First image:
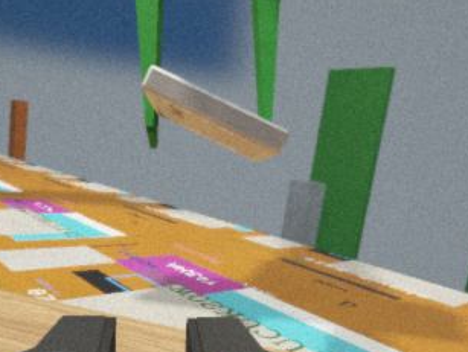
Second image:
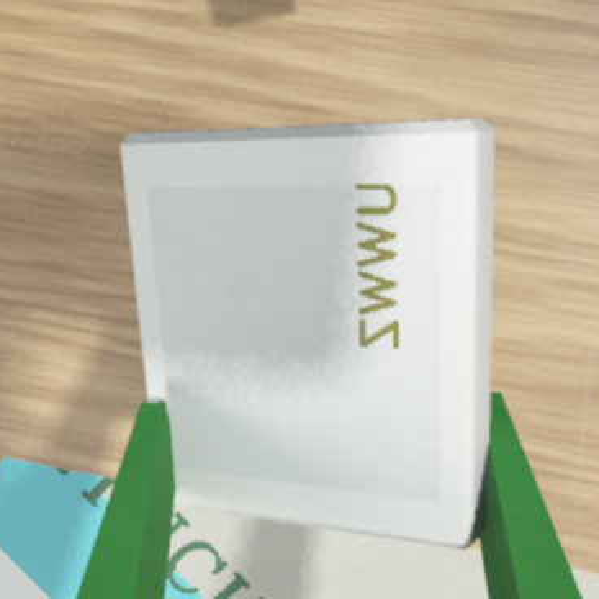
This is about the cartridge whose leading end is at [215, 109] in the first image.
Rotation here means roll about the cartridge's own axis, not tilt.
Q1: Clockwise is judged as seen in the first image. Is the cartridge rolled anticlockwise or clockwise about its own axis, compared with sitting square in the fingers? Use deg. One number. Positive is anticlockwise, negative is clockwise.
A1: -26

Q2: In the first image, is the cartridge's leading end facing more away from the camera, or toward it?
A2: toward

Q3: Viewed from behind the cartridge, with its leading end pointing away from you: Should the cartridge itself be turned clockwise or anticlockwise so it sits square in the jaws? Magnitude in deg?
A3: 26 degrees clockwise

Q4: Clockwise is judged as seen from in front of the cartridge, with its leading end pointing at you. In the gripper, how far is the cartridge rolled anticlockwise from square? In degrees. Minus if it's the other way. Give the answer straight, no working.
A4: -26

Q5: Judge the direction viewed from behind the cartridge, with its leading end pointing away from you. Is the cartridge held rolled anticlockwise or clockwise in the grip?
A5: anticlockwise
